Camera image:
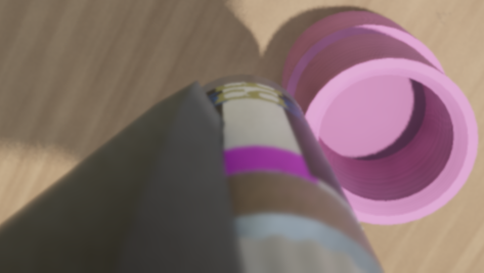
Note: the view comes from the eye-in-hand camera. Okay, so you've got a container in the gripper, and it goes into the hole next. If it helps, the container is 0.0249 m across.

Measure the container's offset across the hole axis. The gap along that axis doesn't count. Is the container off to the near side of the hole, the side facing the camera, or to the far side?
near

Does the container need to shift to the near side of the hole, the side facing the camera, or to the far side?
far

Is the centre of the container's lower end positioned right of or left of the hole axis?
Left

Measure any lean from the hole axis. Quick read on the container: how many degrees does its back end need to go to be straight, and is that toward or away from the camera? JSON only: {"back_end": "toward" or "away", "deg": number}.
{"back_end": "away", "deg": 2.6}
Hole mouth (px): (388, 143)
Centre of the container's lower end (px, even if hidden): (240, 136)
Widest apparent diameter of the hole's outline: 138 px
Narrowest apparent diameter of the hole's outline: 127 px
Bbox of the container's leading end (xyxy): [185, 82, 295, 189]
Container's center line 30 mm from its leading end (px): (250, 223)
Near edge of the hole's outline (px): (374, 79)
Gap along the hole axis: 2.9 mm
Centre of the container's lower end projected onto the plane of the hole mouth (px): (241, 129)
